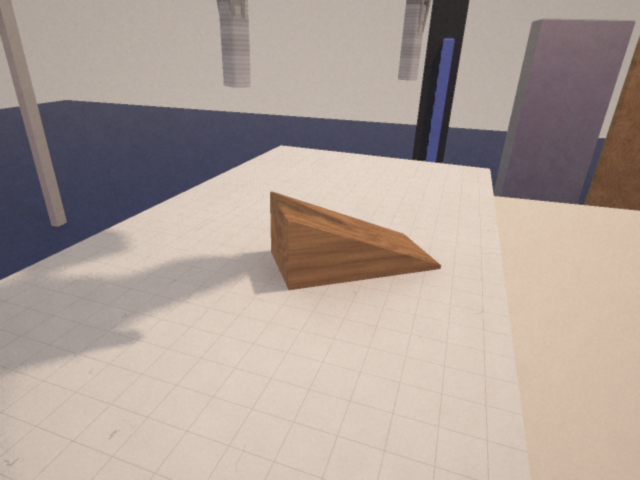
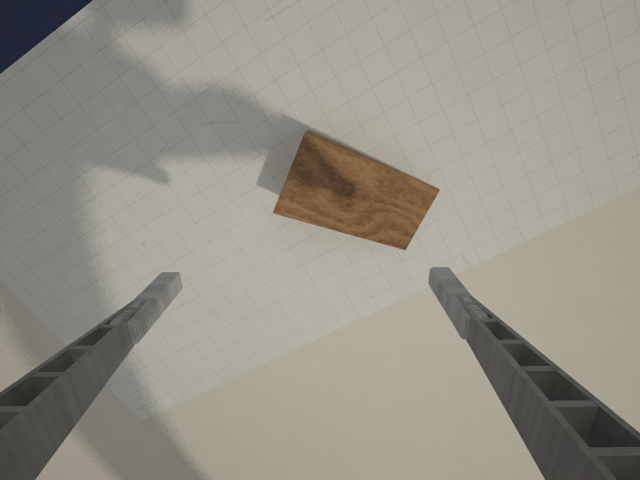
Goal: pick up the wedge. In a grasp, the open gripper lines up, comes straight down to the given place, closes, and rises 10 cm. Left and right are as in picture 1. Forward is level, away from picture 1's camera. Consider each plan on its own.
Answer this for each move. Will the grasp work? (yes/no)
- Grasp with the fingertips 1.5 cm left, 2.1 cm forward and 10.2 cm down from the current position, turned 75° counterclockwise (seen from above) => yes
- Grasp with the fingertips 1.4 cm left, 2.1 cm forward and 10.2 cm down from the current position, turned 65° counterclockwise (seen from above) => yes
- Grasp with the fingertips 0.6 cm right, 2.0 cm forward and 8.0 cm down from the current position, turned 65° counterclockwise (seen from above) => no
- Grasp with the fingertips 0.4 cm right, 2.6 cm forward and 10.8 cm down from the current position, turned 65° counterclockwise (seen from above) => yes
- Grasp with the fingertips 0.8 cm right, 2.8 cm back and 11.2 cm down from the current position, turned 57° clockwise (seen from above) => no
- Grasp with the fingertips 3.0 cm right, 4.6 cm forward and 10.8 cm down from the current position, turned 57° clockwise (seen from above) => no
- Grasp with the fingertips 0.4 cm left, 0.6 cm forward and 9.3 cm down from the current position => no
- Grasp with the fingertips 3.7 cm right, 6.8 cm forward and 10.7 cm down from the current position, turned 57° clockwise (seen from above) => no
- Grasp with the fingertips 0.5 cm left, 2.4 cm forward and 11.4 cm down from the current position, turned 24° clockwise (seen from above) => no
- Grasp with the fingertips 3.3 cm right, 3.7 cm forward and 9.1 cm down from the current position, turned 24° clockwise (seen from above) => no
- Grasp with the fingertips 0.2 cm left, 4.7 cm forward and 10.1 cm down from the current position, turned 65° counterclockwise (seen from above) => yes
